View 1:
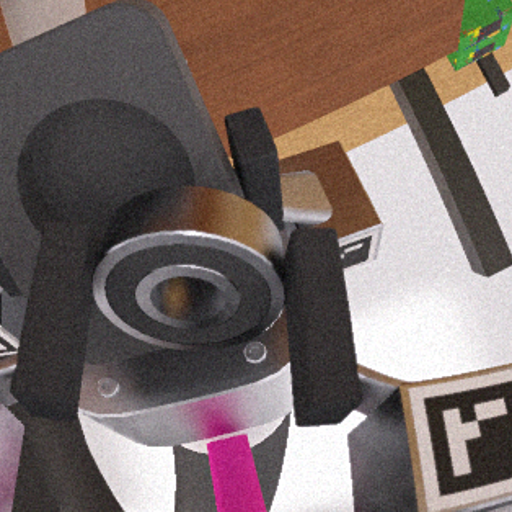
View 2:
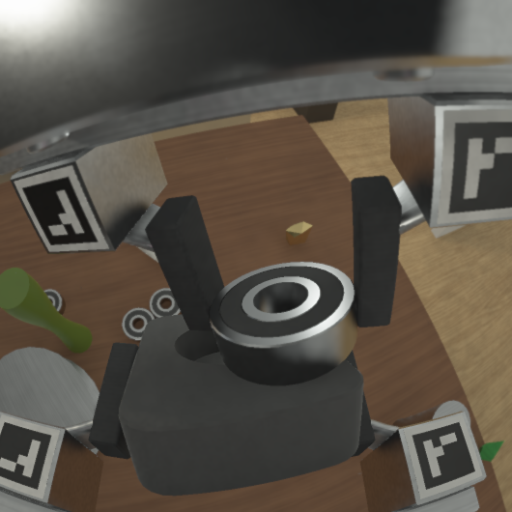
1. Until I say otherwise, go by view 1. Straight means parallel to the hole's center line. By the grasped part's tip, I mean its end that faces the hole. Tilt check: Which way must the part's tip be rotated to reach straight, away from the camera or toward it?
The tip must be rotated 18° away from the camera.

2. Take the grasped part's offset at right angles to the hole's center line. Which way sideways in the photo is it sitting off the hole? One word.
right

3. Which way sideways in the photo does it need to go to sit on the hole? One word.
left

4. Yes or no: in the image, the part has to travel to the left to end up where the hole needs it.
Yes

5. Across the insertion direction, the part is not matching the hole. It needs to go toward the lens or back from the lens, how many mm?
Toward the lens, 6 mm.

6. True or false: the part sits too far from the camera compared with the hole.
True

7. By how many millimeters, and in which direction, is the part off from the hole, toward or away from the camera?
6 mm away from the camera
